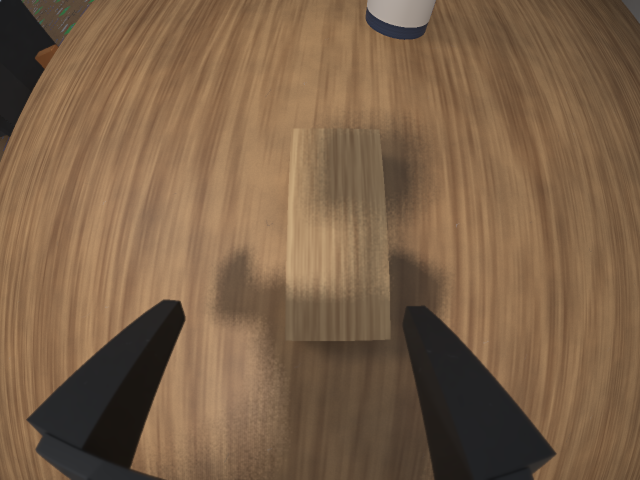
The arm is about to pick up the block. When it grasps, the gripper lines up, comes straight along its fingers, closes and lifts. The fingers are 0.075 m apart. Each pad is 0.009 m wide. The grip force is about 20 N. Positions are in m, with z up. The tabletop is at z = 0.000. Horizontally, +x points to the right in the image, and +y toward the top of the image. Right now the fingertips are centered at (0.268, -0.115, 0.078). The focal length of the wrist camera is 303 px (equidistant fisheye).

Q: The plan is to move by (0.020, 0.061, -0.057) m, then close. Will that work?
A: Yes

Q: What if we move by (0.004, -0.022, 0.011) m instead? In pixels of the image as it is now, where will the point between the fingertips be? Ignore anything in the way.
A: (299, 388)

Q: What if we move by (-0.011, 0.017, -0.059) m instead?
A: (281, 280)

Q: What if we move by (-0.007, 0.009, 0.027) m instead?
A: (248, 276)

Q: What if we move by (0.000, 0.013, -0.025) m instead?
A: (296, 283)

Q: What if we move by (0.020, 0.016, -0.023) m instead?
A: (345, 274)

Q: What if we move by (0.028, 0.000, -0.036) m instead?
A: (361, 313)

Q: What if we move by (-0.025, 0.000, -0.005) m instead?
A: (220, 312)

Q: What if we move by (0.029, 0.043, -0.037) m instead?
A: (361, 221)
